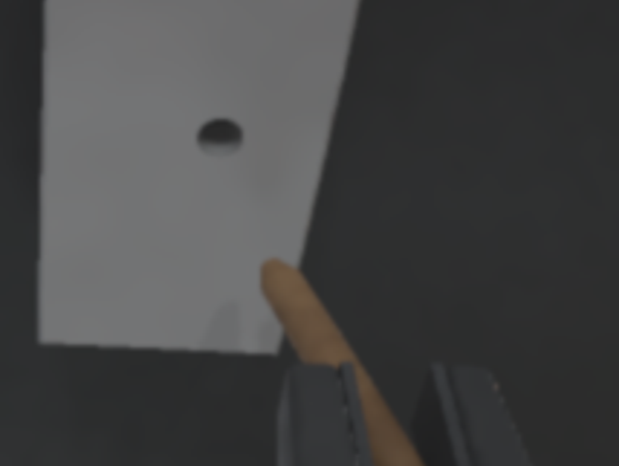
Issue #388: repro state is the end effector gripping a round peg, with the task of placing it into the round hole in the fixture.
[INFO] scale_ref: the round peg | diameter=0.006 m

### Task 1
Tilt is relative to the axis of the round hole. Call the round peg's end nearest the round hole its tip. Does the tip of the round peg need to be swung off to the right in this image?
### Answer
Yes.
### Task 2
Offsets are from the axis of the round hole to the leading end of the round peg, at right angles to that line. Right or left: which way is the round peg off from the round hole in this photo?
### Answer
It's off to the right.
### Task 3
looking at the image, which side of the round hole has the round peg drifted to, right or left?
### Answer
right
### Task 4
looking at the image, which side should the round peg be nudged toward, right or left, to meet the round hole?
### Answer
left
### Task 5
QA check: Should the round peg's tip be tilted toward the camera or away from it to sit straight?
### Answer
The tip should be tilted 4° away from the camera.
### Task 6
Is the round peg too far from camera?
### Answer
Yes
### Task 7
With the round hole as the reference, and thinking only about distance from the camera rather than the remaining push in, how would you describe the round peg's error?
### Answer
Further from the camera than the target
